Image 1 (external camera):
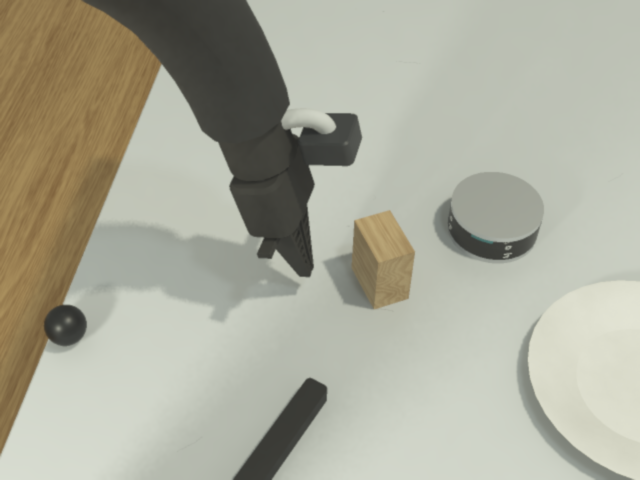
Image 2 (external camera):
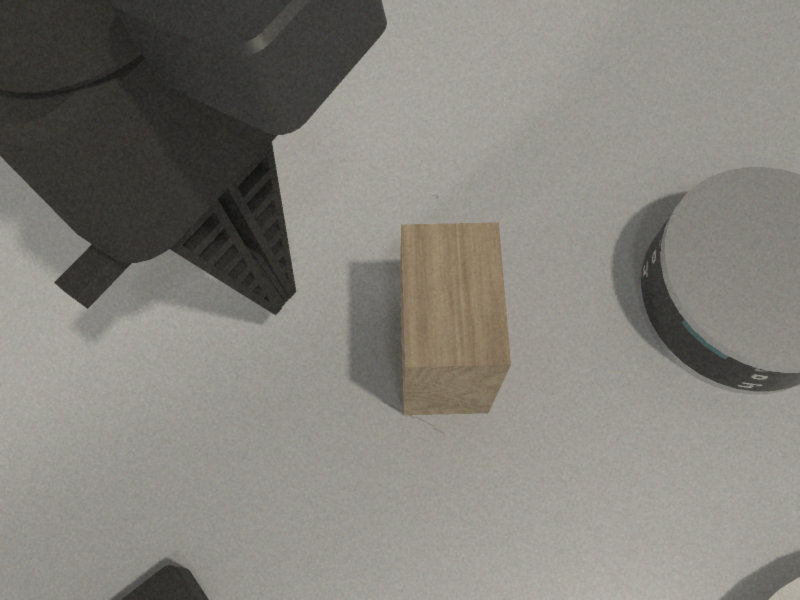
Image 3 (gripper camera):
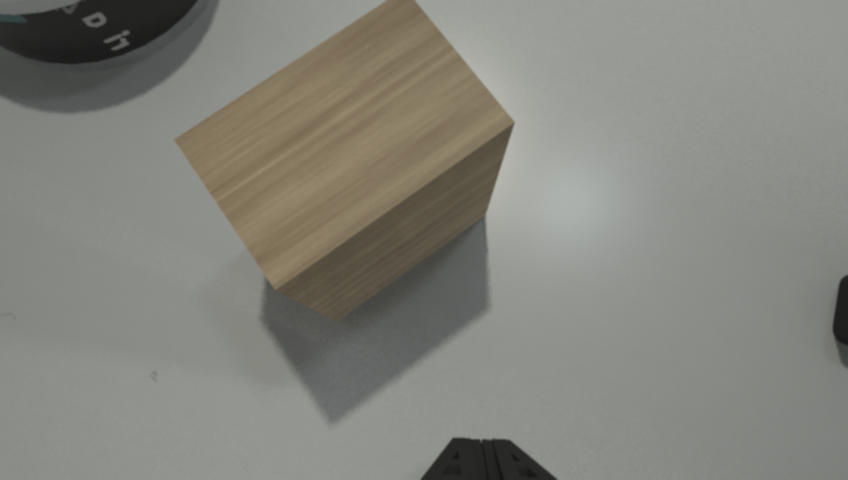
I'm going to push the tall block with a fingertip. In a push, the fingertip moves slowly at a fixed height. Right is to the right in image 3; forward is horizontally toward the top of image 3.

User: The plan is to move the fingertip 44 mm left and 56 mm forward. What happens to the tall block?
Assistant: It slides, and turns clockwise by about 45° (seen from above).
